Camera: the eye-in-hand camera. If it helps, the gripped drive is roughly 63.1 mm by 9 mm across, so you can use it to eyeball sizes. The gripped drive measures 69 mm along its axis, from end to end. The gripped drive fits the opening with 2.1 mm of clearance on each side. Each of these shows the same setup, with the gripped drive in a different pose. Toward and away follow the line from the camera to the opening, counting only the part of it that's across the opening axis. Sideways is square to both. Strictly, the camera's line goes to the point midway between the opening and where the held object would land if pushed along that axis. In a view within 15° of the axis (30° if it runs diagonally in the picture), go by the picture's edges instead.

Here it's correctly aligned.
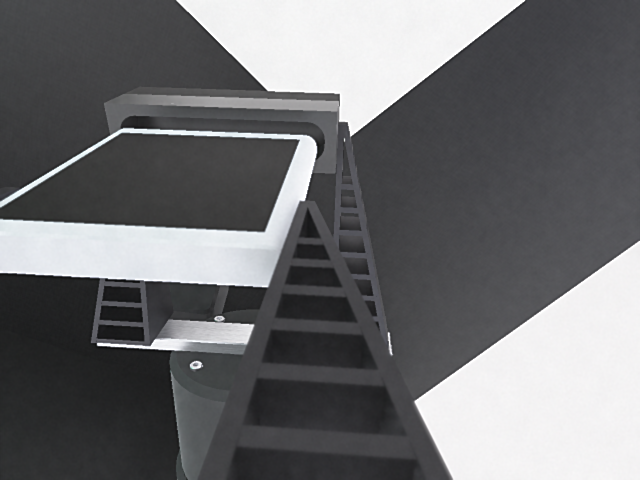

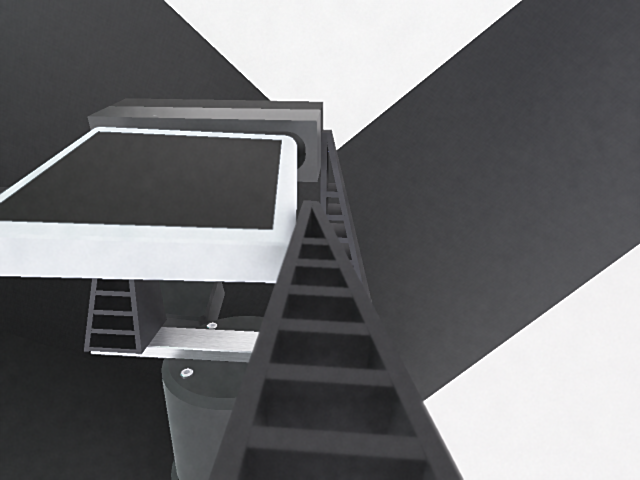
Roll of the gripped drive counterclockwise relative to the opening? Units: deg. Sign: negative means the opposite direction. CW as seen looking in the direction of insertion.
-4
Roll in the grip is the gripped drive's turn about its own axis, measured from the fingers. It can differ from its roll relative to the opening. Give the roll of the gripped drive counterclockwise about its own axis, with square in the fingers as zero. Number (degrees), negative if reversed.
-2
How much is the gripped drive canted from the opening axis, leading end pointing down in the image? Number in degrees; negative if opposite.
0
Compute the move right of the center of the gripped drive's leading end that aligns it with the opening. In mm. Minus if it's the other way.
0
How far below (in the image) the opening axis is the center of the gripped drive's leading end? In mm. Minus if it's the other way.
-4

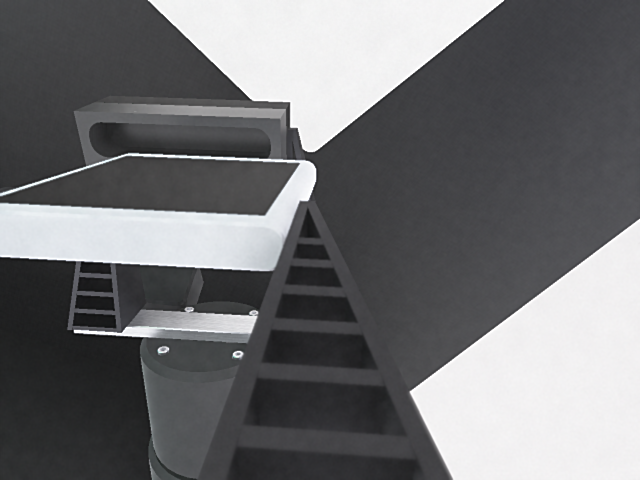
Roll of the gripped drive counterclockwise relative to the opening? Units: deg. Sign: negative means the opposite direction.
0
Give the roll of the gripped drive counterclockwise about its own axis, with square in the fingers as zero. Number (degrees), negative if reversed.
0
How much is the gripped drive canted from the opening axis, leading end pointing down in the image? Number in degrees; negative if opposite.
9
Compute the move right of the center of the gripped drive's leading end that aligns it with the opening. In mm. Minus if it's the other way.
-20
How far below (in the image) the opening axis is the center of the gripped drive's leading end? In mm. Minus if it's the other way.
2

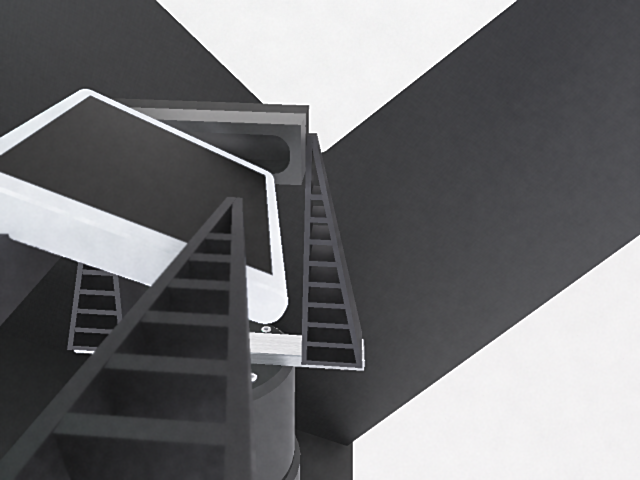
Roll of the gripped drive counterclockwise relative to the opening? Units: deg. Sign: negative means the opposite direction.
-28
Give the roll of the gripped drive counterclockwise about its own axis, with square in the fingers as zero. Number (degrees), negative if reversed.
-28
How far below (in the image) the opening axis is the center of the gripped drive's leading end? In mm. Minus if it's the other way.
-4

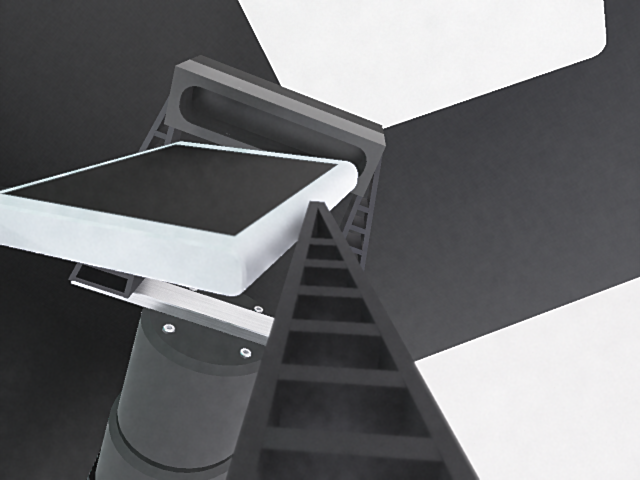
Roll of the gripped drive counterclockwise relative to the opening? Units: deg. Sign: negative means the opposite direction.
19
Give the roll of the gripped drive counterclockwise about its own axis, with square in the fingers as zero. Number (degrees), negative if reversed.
-1
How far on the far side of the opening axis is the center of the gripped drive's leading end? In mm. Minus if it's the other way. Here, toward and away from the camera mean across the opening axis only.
4

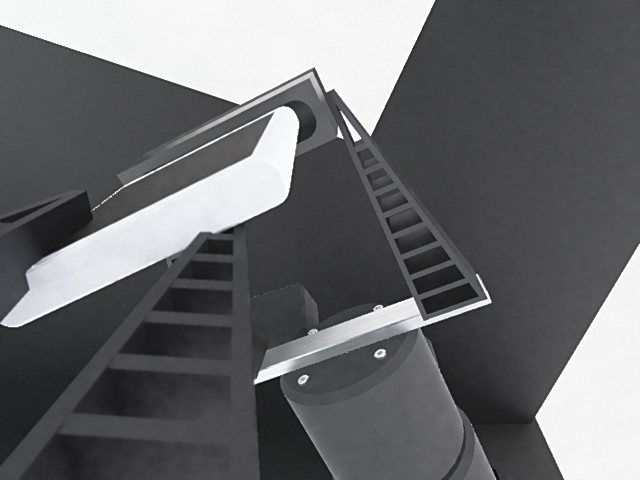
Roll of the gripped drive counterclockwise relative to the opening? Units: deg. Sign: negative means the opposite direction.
0
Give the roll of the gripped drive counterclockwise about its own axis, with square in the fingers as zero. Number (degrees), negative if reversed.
27
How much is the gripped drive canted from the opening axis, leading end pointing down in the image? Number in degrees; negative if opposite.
4
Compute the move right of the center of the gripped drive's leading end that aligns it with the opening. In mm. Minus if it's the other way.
3
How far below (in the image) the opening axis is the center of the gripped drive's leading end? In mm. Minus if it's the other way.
-2

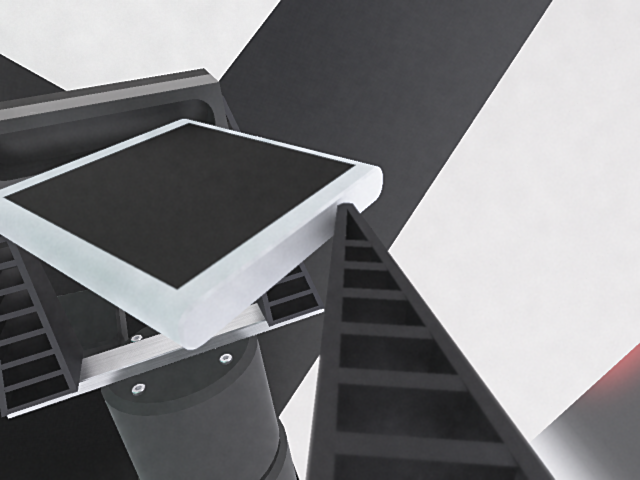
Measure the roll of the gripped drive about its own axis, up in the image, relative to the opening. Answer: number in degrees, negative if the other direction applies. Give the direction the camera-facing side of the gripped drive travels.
1
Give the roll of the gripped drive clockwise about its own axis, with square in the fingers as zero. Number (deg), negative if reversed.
-6
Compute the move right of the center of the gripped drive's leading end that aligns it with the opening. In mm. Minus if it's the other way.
0
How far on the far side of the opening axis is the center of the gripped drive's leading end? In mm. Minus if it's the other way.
3

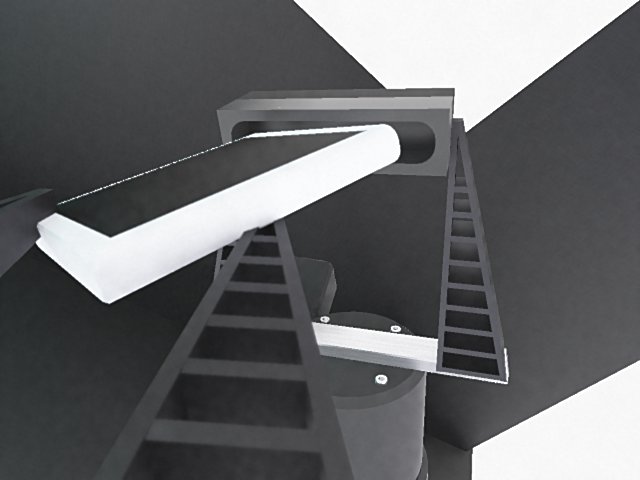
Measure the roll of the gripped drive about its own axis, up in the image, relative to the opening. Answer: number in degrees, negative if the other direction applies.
12
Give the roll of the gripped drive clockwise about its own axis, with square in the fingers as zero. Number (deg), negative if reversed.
-21
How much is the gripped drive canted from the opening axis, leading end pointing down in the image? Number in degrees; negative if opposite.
-5
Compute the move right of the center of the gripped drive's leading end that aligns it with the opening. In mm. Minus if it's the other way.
-2
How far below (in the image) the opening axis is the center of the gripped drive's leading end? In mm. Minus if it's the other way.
-5
